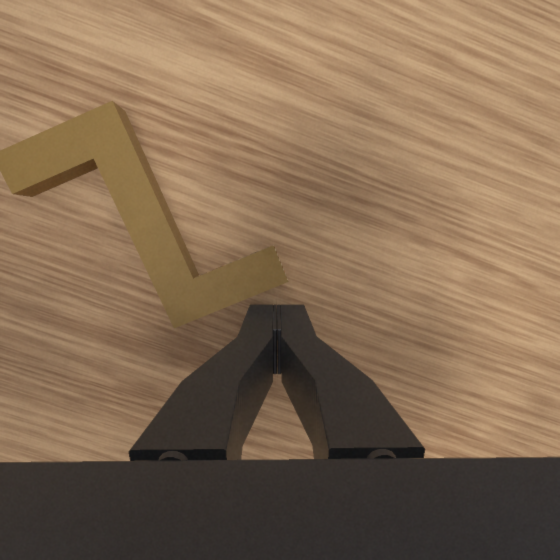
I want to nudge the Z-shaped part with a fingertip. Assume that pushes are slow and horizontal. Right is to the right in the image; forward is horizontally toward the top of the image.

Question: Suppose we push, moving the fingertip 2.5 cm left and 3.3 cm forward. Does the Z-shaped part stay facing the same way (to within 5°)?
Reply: No
